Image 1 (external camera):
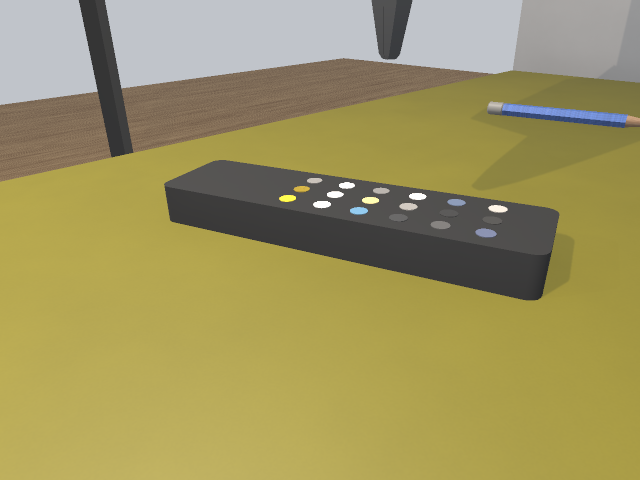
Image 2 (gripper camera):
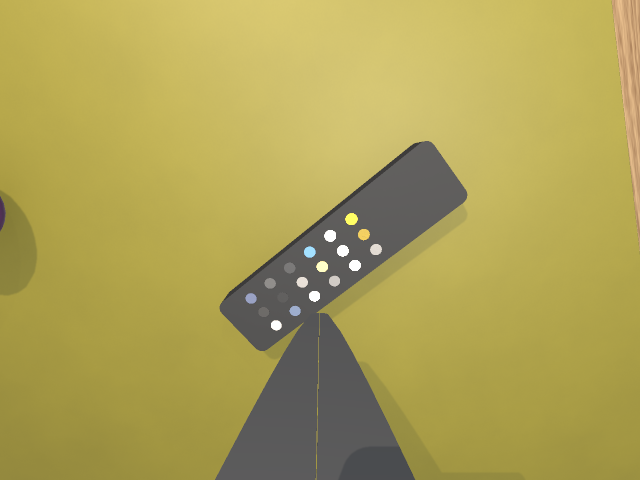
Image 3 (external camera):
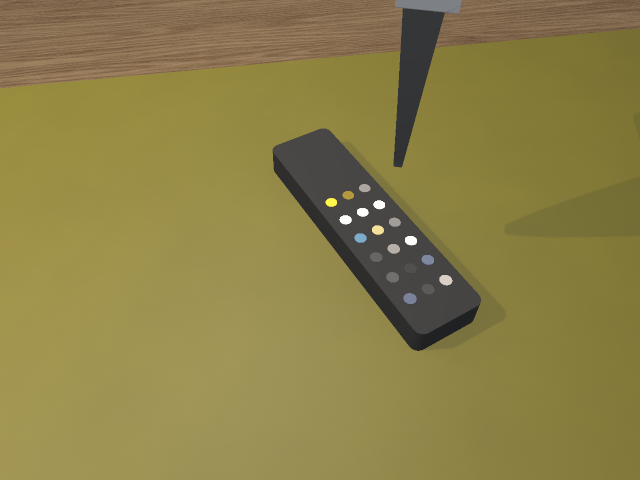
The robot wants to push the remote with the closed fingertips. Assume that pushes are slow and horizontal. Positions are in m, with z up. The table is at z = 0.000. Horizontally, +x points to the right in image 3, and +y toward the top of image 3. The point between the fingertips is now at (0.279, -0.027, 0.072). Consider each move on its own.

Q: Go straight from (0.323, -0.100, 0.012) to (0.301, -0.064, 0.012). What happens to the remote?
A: It slides along with almost no turn.

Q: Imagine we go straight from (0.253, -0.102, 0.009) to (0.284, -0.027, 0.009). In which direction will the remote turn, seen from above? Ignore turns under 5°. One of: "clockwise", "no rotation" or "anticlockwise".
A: anticlockwise
